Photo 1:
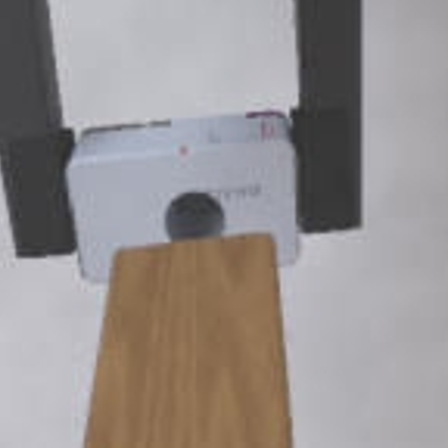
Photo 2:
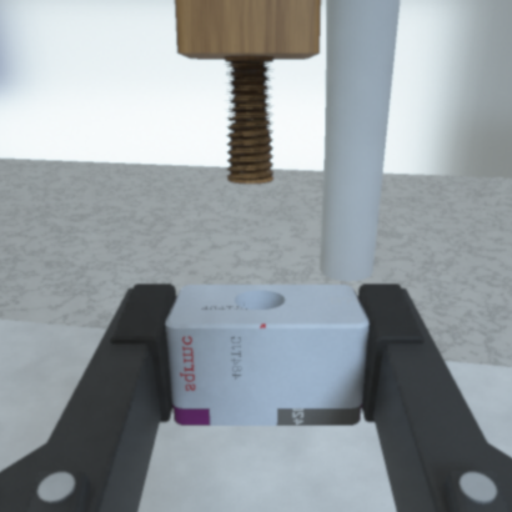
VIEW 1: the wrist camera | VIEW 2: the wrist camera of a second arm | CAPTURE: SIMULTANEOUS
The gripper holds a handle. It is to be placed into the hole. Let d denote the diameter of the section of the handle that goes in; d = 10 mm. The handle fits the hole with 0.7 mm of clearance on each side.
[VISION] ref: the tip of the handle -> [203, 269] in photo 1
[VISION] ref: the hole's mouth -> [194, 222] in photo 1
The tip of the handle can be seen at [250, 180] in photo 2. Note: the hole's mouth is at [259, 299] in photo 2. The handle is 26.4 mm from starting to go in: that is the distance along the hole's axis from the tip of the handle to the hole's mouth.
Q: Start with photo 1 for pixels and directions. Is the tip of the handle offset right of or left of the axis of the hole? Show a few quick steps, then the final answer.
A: Tip at [203, 269], hole at [194, 222]
Gap along the axis ≈ 26.4 mm
Pushed straight in, it lands at [204, 223]
Its miss has a component of 9.7 px right
Scale that way ≈ 5.42 px/mm
Offset = 9.7 / 5.42 = 1.8 mm
Answer: Right

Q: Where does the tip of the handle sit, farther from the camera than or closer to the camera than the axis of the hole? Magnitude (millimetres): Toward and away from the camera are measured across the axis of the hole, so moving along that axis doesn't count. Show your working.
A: Photo 1: tip at [203, 269], hole at [194, 222]
Photo 2: tip at [250, 180], hole at [259, 299]
Let g be the gap along the axis, d the offset away from photo 1's camera, and s the offset to the right in photo 1
s ≈ 1.8 mm
In photo 1 it looks 7.5 mm out along the axis: 0.28 g + 0.96 d - 0.01 s = 7.5
In photo 2 it looks 24.5 mm out along the axis: 0.92 g + 0.38 d + 0.06 s = 24.5
Solving: g = 26.5 mm, d = 0.1 mm
Answer: Farther, 0.1 mm

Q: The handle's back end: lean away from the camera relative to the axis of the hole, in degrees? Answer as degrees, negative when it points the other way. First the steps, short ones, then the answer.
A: If it were straight, the handle would be seen about 18° from end-on
It's seen about 18° from end-on
Its back end leans 18 - 18 = 0°
Answer: 0
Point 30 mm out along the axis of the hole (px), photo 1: [192, 275]
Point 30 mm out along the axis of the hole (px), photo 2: [258, 162]
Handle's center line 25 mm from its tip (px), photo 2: [248, 44]
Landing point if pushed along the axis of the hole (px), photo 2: [252, 299]

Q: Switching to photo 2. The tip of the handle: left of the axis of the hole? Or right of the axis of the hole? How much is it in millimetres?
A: Left, 1.8 mm
